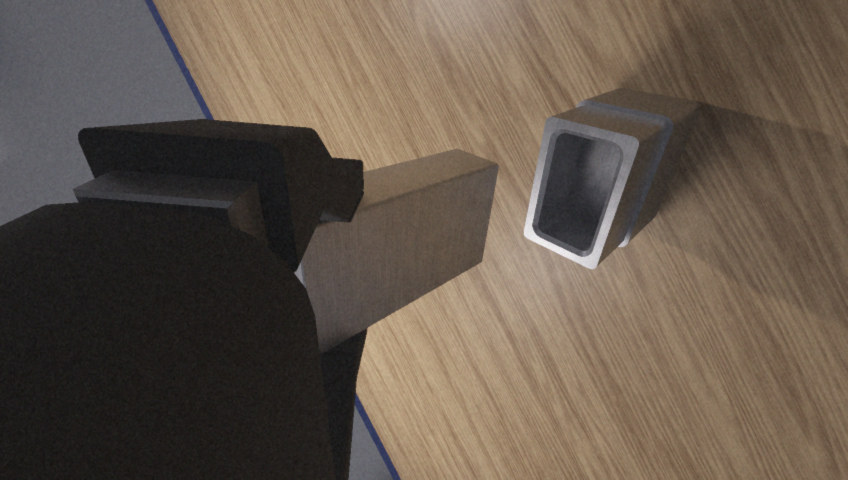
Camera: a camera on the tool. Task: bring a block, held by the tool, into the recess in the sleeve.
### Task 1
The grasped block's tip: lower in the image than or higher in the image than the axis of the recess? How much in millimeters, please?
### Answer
higher, 16.9 mm

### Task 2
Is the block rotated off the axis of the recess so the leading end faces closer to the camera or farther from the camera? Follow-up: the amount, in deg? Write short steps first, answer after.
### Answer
Leading end at (469, 207)
50 mm back along its center line: (369, 248)
If it were straight, that would be at (370, 257)
The difference has a component of 3.6 px closer to the camera
At about 1.38 px/mm, that's 3.6 / 1.38 = 2.6 mm
Its back end leans asin(2.6 / 50) = 3° that way, so its leading end points farther from the camera
Answer: farther, 3 degrees

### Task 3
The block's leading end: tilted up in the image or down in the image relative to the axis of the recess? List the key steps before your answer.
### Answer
Leading end at (469, 207)
50 mm back along its center line: (369, 248)
If it were straight, that would be at (370, 257)
The difference has a component of 7.7 px up in the image
At about 3.03 px/mm, that's 7.7 / 3.03 = 2.5 mm
Its back end leans asin(2.5 / 50) = 3° that way, so its leading end points down in the image
Answer: down

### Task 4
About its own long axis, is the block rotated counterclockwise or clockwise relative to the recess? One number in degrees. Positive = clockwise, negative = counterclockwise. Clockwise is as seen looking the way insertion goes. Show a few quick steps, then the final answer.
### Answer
Across its leading end, its midline runs from (463, 251) to (476, 156)
Matched to the recess, that would run from (463, 251) to (476, 156)
So it's rolled about 0°
Answer: 0

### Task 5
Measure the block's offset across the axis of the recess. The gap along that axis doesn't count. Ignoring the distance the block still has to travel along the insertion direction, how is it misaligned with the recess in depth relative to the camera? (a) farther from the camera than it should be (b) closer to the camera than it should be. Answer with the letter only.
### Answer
a
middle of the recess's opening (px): (571, 196)
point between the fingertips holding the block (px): (341, 257)
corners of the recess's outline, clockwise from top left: (555, 131), (620, 149), (586, 255), (534, 231)
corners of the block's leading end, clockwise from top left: (456, 148), (499, 164), (481, 262), (445, 241)
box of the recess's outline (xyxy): [534, 131, 620, 255]
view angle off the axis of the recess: 33 degrees
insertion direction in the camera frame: [0.72, -0.38, 0.58]
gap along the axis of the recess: 37.3 mm
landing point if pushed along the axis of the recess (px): (521, 181)
